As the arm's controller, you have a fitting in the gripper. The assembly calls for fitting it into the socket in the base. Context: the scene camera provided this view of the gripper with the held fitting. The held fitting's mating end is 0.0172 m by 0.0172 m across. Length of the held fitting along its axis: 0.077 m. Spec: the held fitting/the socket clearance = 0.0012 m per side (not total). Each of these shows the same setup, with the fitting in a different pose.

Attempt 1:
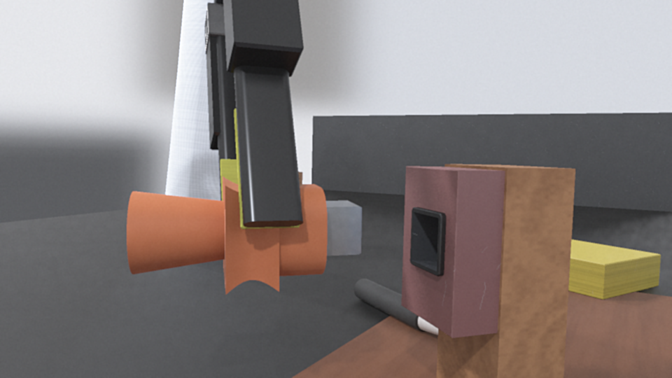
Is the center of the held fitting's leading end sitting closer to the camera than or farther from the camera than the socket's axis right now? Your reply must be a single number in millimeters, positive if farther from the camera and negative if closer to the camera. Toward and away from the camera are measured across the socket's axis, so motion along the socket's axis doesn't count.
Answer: 3.2
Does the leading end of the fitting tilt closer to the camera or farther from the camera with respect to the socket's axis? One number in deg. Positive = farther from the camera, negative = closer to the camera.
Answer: -5.9
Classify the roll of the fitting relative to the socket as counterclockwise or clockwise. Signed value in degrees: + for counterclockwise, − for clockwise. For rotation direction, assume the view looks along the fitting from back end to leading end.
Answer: -1.4
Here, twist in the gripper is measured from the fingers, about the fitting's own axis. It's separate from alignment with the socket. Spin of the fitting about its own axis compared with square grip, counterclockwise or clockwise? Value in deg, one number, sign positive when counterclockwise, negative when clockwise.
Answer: -26.4
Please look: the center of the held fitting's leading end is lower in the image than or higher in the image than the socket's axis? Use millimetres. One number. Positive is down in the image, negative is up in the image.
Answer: -6.0
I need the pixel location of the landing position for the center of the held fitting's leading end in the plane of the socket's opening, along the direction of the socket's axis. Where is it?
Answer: [419, 224]
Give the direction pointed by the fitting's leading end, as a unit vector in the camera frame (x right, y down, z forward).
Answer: [0.97, -0.01, 0.24]

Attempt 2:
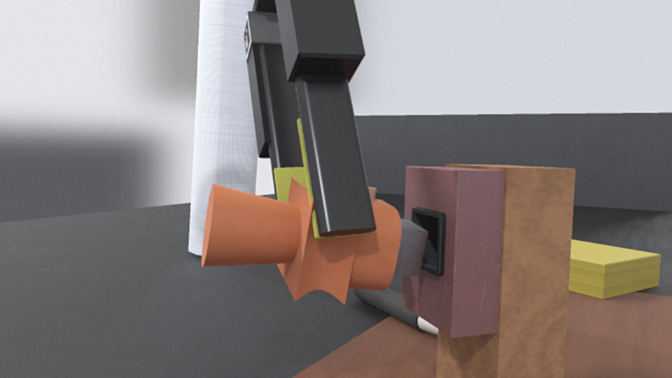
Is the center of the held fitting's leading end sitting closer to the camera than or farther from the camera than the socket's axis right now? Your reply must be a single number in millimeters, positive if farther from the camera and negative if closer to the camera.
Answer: 0.5
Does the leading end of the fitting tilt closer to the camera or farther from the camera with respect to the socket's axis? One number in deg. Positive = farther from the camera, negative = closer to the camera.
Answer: -1.2
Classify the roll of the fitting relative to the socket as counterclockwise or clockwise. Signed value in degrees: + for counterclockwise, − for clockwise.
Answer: -6.6
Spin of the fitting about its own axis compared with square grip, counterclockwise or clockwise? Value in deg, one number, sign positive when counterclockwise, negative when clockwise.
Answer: -31.4
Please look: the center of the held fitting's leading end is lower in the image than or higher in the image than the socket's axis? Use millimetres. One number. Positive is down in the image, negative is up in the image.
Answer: 2.5
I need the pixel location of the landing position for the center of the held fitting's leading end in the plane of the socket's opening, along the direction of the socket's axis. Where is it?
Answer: [424, 246]
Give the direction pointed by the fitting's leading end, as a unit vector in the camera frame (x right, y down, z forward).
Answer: [0.94, 0.13, 0.30]

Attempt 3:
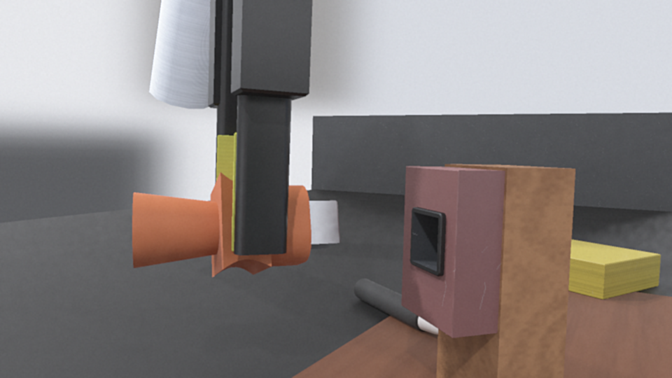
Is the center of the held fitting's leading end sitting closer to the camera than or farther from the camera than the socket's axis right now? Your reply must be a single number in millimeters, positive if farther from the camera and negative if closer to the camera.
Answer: 28.8
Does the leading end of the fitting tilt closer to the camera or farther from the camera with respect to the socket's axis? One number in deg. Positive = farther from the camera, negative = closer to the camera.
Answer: 0.0
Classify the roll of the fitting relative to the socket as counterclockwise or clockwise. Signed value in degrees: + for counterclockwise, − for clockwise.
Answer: 17.7
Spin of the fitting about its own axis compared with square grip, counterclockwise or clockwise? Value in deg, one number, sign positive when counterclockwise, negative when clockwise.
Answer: 17.7
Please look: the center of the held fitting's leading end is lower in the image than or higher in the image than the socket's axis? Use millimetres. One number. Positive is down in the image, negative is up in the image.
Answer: -7.1
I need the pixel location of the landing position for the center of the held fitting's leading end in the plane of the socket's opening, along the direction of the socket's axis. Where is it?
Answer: [391, 223]
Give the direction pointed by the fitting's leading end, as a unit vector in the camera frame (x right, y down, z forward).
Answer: [0.94, 0.00, 0.34]

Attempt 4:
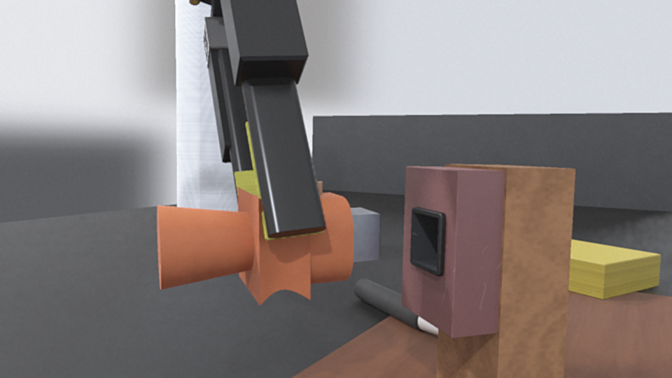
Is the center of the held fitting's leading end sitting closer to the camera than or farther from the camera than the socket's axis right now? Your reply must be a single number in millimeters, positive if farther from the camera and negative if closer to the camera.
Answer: 7.6
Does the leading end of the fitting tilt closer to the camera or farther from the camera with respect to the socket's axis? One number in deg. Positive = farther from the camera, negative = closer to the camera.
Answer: 1.0
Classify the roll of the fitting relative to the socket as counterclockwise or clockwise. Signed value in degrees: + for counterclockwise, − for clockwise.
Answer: -1.3
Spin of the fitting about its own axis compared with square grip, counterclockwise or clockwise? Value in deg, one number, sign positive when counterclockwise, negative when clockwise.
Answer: -27.5
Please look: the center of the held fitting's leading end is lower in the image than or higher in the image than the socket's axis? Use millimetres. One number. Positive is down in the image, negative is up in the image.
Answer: -3.6
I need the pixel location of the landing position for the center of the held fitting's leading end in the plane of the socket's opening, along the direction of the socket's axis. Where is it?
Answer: [414, 231]
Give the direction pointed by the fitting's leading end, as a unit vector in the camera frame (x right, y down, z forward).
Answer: [0.93, -0.03, 0.36]
